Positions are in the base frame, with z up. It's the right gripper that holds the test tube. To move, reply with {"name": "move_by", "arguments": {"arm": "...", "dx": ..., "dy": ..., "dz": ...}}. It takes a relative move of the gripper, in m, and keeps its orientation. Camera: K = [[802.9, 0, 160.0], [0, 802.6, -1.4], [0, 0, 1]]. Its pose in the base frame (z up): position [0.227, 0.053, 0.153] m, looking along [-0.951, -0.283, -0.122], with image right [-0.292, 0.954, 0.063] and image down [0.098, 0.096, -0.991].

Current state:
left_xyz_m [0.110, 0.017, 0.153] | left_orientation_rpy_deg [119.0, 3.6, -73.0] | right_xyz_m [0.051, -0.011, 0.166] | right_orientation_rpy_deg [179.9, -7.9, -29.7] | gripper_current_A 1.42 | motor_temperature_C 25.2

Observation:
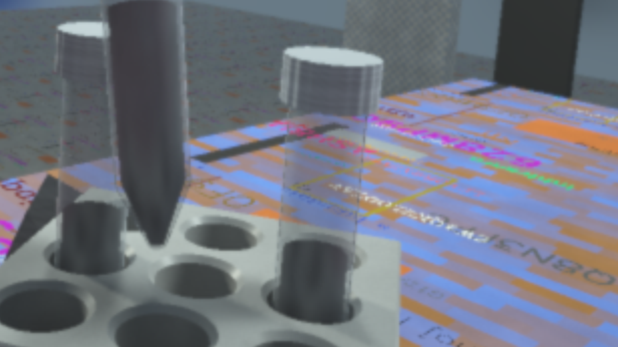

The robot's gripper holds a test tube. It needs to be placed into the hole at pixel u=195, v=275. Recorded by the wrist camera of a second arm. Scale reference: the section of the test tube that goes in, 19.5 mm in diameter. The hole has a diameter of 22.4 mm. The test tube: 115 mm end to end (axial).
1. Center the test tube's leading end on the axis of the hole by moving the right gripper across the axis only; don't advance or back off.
{"name": "move_by", "arguments": {"arm": "right", "dx": -0.010, "dy": 0.009, "dz": 0.000}}

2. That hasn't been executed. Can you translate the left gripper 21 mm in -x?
{"name": "move_by", "arguments": {"arm": "left", "dx": -0.021, "dy": 0.000, "dz": 0.000}}
